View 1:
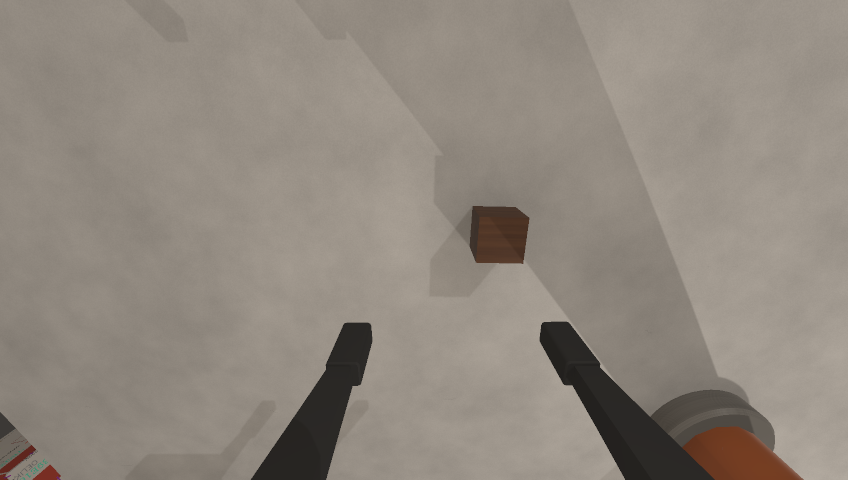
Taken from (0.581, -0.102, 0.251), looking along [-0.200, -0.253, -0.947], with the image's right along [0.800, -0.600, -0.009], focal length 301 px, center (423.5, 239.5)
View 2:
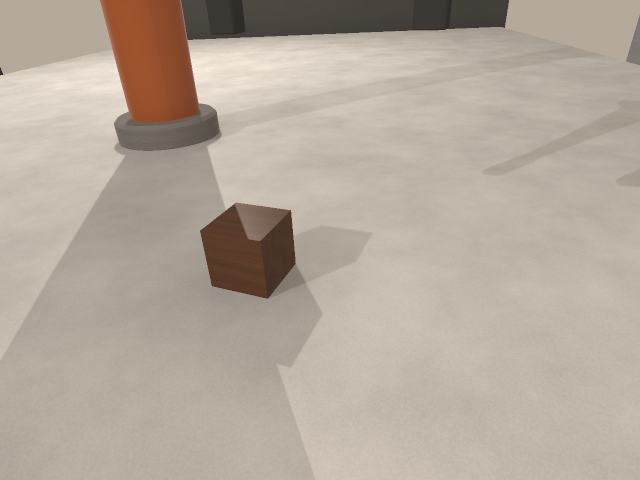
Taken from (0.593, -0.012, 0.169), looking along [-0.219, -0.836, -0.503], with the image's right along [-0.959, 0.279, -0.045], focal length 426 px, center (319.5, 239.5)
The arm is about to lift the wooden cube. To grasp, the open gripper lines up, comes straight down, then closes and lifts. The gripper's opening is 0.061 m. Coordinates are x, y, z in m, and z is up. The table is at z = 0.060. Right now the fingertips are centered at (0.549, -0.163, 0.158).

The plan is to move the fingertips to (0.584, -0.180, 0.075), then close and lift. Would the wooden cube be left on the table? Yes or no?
No

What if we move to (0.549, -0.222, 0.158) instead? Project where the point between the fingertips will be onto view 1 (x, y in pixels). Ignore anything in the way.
(537, 429)

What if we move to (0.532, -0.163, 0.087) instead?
(421, 274)
